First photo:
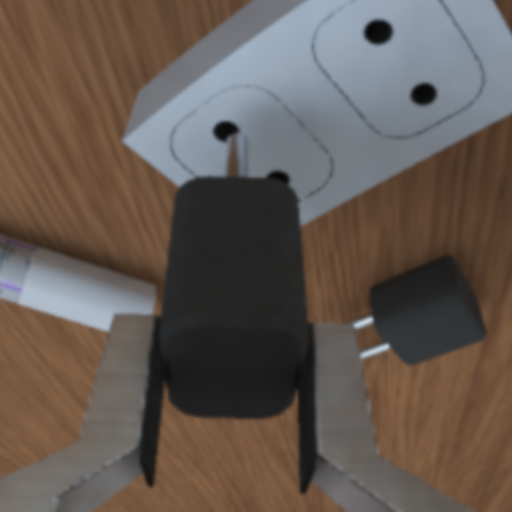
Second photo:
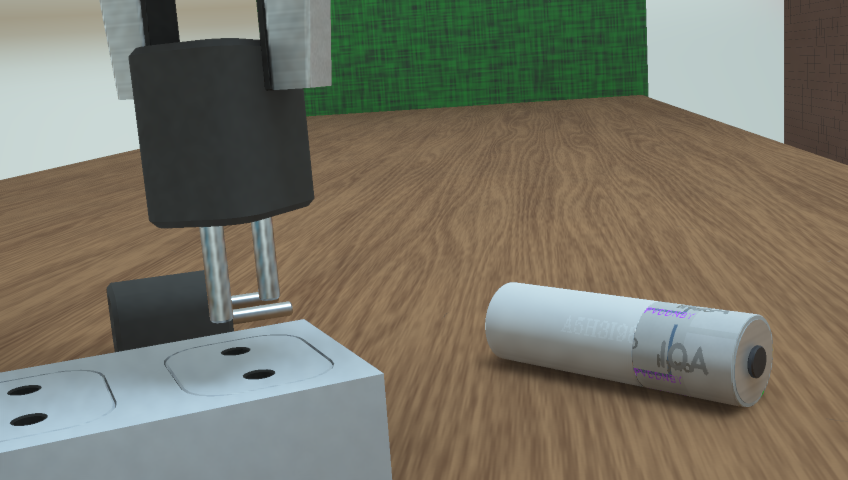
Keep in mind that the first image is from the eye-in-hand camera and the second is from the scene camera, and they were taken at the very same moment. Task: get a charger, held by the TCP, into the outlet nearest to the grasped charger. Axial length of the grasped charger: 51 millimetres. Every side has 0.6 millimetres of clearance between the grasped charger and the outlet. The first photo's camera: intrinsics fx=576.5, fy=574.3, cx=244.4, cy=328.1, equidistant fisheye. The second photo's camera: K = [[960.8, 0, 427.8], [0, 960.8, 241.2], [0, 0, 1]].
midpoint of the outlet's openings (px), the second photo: (246, 362)
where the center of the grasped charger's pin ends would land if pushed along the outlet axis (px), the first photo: (238, 142)
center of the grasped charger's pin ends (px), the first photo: (236, 174)
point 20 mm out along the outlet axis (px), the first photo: (251, 212)
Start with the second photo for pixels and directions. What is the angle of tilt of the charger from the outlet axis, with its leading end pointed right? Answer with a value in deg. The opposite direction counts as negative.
0
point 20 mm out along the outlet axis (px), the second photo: (236, 266)
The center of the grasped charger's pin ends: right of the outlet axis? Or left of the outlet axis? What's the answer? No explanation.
right
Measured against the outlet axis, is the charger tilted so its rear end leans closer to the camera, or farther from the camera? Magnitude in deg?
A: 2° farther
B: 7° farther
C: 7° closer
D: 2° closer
A
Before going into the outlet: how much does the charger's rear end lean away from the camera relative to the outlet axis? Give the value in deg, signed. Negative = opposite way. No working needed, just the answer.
2
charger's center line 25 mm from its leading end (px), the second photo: (232, 182)
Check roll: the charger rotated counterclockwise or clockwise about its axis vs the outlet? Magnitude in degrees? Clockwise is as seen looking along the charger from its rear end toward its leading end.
43° clockwise
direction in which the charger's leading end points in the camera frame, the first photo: [0.00, -0.83, 0.56]
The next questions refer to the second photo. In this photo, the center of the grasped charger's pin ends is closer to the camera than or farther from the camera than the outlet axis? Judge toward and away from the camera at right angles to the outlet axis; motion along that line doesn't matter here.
closer
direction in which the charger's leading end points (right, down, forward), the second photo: [0.08, 0.99, 0.14]
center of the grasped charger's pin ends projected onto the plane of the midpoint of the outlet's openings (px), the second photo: (253, 369)
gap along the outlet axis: 12.2 mm
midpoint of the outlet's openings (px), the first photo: (252, 156)
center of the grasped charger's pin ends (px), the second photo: (247, 309)
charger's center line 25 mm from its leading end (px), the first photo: (234, 259)
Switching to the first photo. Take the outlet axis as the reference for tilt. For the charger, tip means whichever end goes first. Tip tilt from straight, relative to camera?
2° toward the camera.
